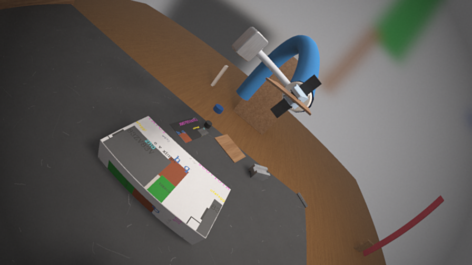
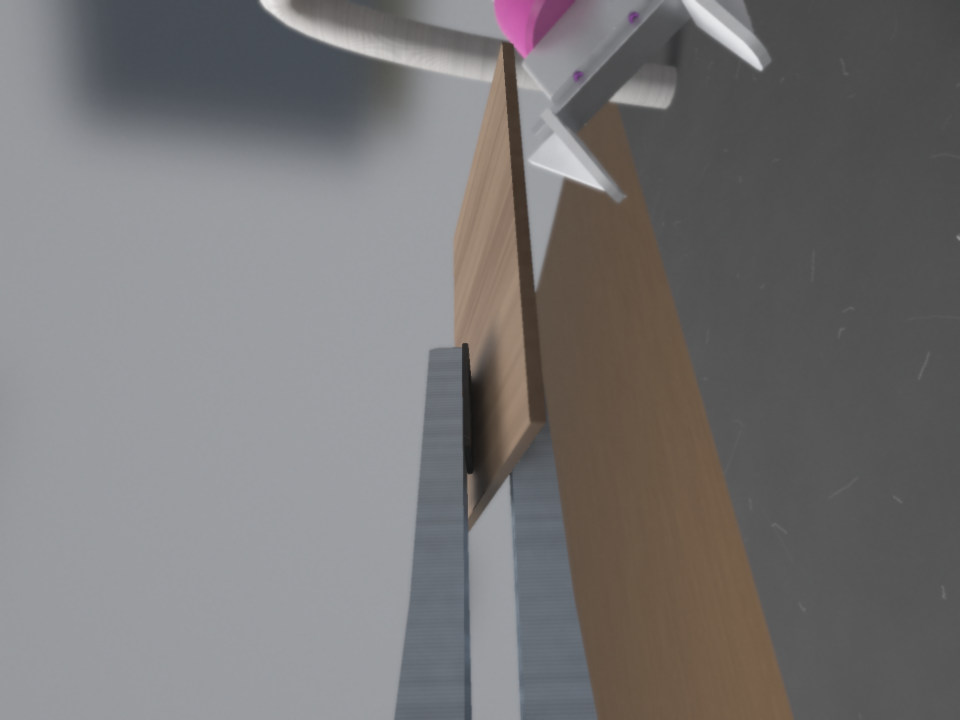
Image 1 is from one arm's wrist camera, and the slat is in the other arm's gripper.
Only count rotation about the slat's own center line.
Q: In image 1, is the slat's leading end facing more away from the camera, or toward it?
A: toward
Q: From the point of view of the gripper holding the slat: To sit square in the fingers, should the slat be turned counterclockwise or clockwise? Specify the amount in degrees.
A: counterclockwise, 13.0°
